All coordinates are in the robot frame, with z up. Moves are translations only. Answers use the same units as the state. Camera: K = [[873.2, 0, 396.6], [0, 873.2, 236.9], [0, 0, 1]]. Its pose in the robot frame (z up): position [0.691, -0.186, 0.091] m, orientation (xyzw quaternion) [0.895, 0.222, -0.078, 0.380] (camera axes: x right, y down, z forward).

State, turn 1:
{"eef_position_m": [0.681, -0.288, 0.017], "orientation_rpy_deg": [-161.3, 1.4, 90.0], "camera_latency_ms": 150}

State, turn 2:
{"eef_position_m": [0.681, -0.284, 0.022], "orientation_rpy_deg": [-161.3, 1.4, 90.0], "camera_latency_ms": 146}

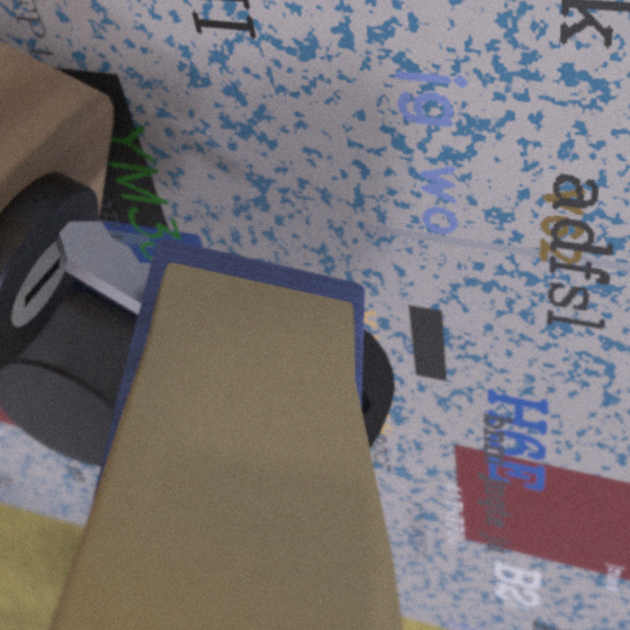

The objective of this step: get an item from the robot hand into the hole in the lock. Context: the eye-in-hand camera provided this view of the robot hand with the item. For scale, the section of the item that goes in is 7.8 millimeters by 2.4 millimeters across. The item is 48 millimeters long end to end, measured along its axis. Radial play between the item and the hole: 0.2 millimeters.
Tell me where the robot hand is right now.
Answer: [0.681, -0.284, 0.022]
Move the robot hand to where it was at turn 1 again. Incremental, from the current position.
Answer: [0.000, -0.004, -0.005]
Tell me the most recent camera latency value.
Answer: 146 ms
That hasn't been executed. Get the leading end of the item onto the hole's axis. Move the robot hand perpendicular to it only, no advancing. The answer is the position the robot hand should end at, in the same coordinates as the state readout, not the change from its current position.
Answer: [0.681, -0.296, 0.023]
